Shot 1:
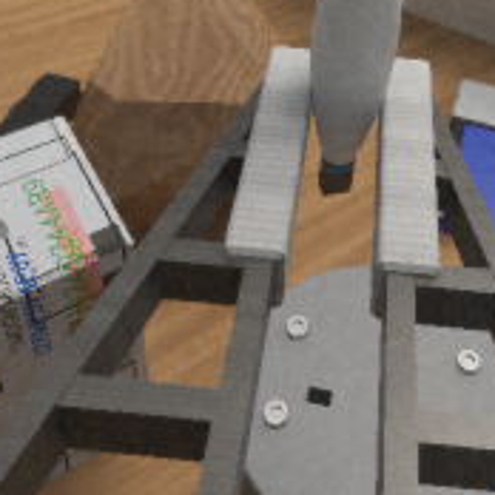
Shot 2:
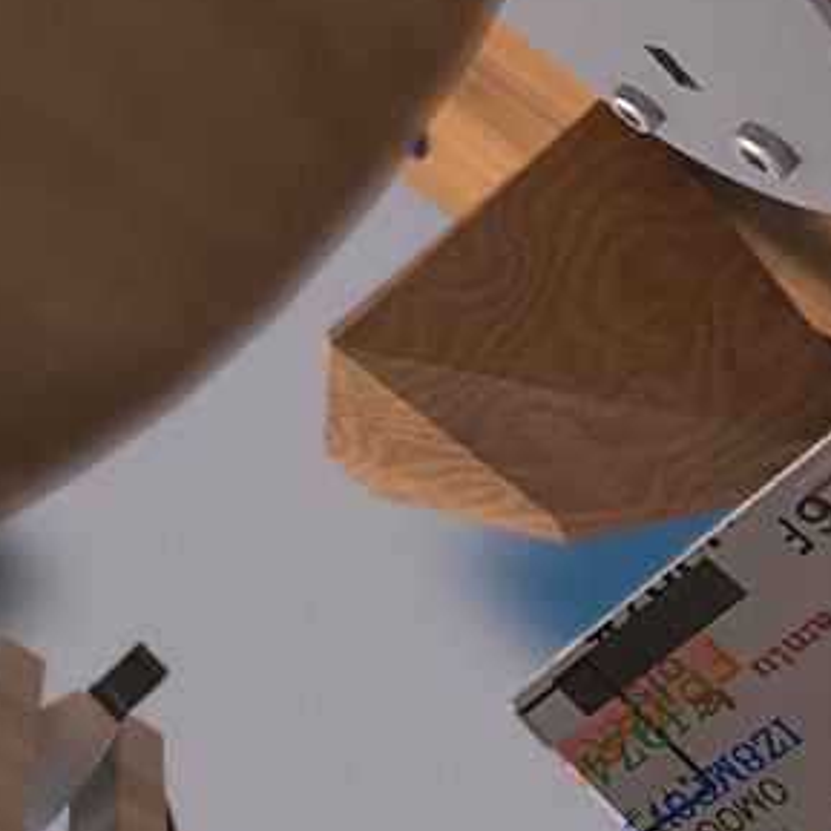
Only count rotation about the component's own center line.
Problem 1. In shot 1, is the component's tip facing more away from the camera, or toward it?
away
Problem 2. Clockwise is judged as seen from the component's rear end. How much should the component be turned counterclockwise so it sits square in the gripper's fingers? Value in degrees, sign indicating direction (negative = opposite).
-22
